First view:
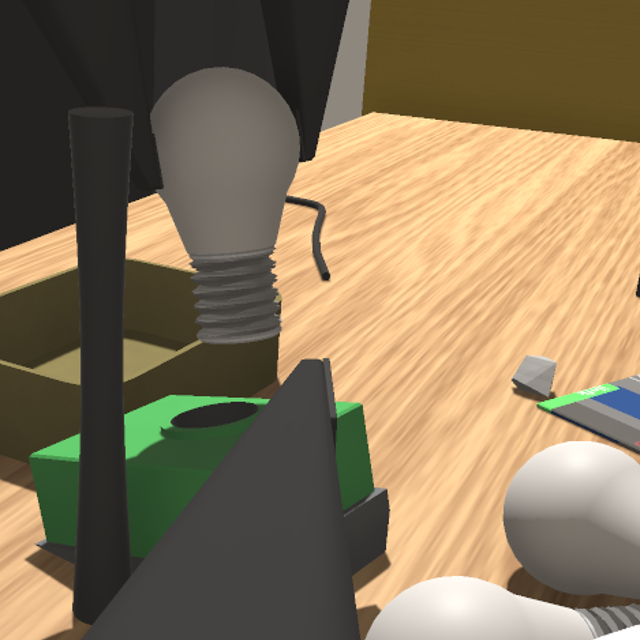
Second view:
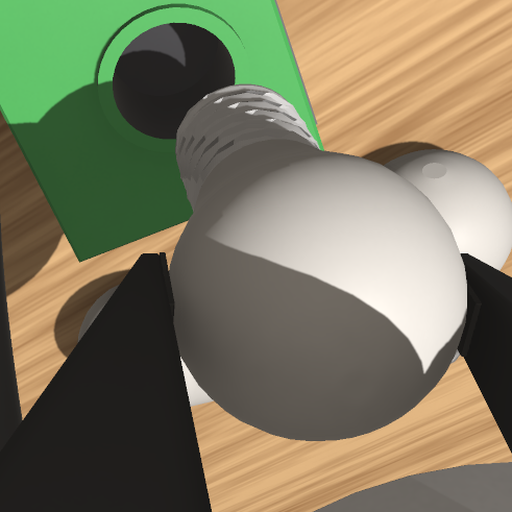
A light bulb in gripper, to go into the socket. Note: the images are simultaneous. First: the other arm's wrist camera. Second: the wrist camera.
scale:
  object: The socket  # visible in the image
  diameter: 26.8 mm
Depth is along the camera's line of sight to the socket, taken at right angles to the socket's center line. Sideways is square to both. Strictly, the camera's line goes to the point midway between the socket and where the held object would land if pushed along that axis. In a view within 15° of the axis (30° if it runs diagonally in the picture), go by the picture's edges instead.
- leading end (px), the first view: [239, 335]
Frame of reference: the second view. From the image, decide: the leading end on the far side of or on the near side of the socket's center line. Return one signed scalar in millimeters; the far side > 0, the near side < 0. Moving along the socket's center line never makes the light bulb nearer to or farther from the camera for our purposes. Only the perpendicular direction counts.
7.3
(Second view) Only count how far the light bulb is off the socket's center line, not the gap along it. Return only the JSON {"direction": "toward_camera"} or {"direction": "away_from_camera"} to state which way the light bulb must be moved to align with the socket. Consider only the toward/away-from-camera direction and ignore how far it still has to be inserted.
{"direction": "toward_camera"}
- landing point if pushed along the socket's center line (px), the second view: [220, 98]
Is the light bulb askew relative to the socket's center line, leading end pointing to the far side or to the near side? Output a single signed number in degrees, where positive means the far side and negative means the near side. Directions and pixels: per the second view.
-3
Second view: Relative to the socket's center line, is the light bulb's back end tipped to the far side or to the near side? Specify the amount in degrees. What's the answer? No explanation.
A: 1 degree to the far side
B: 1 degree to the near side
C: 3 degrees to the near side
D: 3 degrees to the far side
D
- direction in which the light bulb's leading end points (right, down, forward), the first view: [0.10, 0.97, 0.23]
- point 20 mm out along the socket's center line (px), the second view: [183, 119]
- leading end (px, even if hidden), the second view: [236, 141]
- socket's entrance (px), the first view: [214, 414]
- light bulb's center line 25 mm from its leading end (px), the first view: [231, 251]
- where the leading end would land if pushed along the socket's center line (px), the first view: [251, 407]
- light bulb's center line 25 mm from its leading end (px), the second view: [266, 202]
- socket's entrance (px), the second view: [173, 83]
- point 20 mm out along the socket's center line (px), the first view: [203, 349]
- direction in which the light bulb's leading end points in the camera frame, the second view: [-0.06, -0.56, 0.83]
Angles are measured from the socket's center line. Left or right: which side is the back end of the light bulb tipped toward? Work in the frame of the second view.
Right
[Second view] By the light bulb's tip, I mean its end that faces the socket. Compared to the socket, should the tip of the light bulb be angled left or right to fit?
Right.
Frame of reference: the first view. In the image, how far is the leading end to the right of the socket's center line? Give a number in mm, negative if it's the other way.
11.2
